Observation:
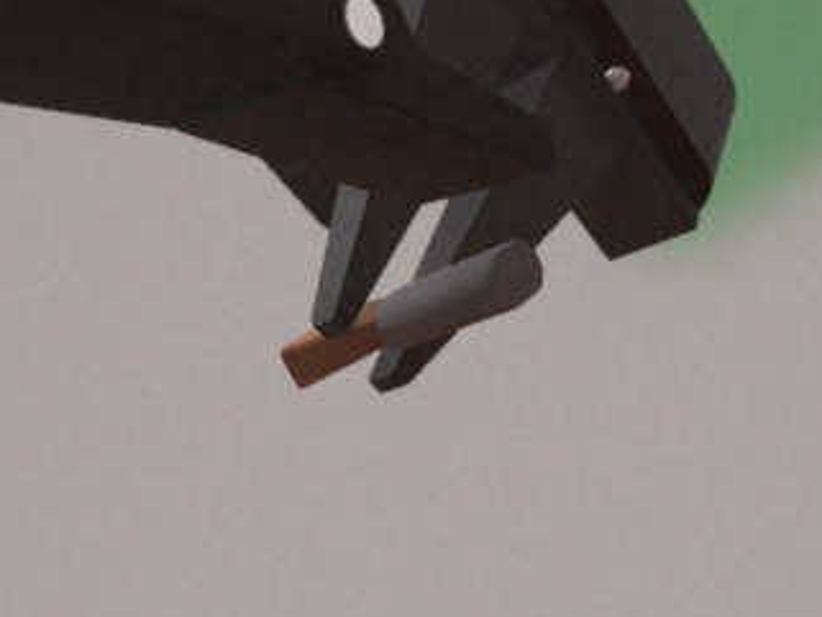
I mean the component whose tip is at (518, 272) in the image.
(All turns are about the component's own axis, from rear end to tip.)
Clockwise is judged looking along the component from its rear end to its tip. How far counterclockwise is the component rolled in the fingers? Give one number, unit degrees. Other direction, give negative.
22
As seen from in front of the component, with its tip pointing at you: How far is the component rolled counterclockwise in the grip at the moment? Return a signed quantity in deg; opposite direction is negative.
-22
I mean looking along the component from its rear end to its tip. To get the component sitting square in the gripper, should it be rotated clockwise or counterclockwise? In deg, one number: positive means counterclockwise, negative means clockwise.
-22
